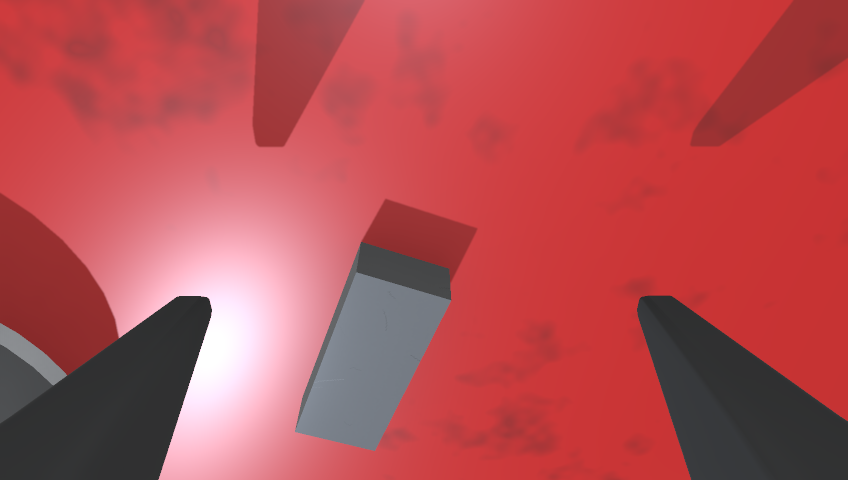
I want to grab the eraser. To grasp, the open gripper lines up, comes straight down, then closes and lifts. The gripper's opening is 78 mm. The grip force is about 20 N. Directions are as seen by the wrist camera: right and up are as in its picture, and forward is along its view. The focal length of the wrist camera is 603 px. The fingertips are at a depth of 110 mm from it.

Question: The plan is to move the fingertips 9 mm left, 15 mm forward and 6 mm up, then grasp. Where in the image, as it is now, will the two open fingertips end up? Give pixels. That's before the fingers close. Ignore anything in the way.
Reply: (193, 266) and (569, 266)

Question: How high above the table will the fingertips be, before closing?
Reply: 7 mm

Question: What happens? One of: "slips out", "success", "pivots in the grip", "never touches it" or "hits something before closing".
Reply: slips out
